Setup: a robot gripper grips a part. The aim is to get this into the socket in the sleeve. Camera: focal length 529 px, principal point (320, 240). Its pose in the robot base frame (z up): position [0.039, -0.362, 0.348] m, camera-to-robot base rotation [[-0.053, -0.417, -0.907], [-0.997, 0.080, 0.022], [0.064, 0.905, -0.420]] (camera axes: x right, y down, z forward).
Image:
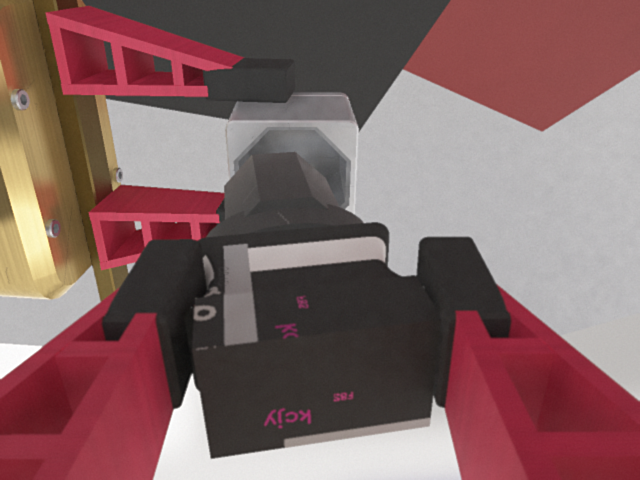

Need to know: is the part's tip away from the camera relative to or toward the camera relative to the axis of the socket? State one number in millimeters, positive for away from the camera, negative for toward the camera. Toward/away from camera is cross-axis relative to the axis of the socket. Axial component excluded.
2
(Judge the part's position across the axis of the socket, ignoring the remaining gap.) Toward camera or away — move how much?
2 mm toward the camera.
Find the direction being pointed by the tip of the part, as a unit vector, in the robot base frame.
[-0.58, 0.15, -0.80]
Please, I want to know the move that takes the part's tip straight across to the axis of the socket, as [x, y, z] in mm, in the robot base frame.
[1.2, -4.0, -1.0]
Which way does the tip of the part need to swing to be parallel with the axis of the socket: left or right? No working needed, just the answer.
Right
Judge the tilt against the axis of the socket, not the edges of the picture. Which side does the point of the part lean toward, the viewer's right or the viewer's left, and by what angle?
The viewer's left, 8°
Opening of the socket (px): (292, 183)
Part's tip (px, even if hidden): (276, 198)
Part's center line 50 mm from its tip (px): (308, 333)
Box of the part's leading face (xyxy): [227, 152, 322, 241]
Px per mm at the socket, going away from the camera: 3.9
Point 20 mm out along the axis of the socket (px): (291, 220)
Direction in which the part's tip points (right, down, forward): [-0.17, -0.47, 0.87]
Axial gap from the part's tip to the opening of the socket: 4 mm
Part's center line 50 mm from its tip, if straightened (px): (261, 334)
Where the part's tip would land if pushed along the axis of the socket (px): (276, 191)
